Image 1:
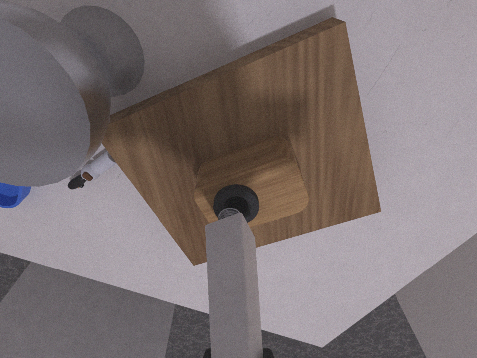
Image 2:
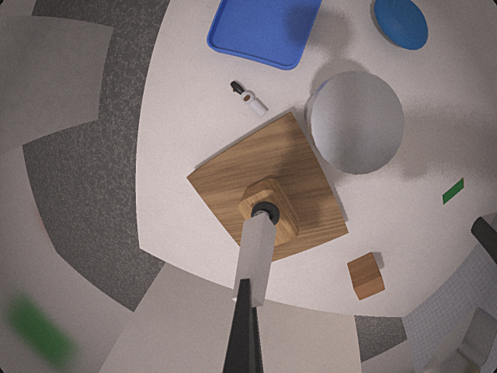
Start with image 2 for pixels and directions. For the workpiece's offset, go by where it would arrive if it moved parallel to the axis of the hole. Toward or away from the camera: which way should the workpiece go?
Away from the camera

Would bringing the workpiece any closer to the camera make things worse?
Yes

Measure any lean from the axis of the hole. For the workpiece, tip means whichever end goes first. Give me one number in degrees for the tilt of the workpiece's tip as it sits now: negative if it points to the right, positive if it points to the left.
+1.9°

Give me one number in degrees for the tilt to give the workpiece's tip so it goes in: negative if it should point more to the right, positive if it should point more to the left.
-1.9°

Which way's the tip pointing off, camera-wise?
Toward the camera.

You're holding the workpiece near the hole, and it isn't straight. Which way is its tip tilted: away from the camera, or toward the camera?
toward

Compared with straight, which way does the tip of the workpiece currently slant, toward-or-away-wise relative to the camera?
Toward the camera

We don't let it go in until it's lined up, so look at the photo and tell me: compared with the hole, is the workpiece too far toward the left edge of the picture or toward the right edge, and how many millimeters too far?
Toward the left edge, 4 mm

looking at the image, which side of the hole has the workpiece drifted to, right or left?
left
